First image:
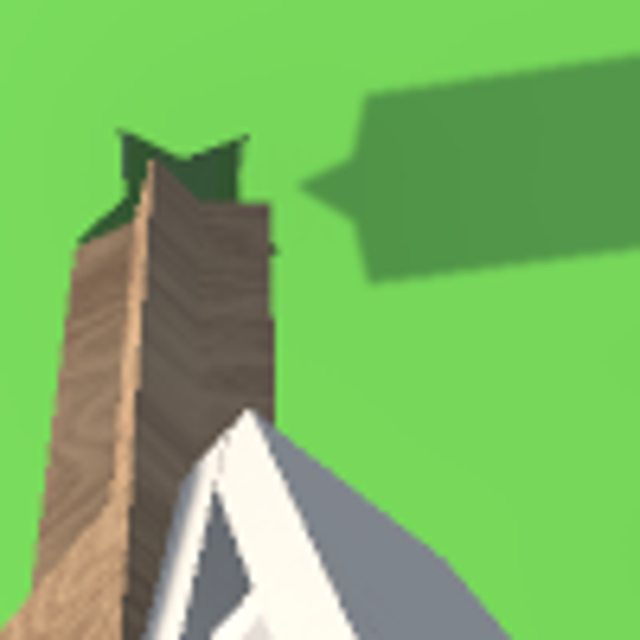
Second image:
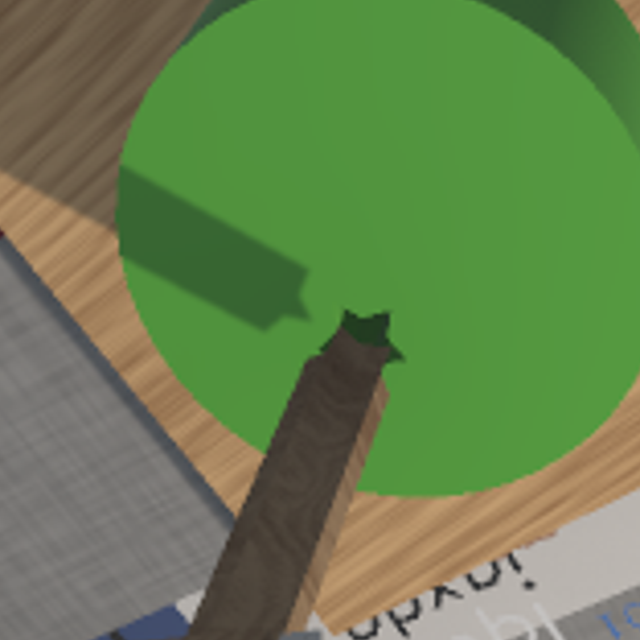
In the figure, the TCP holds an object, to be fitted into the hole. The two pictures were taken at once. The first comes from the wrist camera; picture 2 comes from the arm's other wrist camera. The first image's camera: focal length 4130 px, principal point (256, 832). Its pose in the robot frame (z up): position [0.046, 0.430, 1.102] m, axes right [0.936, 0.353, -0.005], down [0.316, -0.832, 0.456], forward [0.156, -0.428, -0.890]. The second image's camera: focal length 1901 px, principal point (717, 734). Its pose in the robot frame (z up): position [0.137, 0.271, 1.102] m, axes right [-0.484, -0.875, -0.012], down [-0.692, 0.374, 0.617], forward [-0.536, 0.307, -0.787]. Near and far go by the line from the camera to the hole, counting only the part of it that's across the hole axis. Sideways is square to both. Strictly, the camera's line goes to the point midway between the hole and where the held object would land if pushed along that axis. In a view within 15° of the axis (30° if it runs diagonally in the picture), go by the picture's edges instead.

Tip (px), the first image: (180, 256)
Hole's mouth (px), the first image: (180, 216)
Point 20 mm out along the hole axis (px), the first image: (172, 348)
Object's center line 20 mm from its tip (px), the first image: (175, 376)
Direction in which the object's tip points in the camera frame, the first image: [0.00, -0.41, 0.91]
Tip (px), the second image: (353, 365)
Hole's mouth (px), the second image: (362, 342)
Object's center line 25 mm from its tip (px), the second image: (308, 478)
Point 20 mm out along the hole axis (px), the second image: (334, 423)
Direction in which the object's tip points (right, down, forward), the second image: [0.05, -0.64, 0.77]
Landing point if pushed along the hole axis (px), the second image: (361, 341)
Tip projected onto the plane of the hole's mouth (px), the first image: (183, 217)
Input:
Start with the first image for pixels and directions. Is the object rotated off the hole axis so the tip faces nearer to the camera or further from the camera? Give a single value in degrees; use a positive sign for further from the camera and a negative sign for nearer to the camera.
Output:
+3
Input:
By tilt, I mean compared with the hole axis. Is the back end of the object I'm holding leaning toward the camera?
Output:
Yes.
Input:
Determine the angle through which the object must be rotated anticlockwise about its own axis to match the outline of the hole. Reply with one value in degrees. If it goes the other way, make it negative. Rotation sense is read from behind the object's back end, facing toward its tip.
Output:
+19
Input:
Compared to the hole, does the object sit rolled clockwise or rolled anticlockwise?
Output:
Clockwise
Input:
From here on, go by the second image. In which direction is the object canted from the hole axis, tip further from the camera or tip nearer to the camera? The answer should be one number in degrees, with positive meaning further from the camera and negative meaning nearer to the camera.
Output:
-2
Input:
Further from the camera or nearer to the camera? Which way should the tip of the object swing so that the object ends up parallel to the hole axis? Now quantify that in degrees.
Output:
Further, 2°
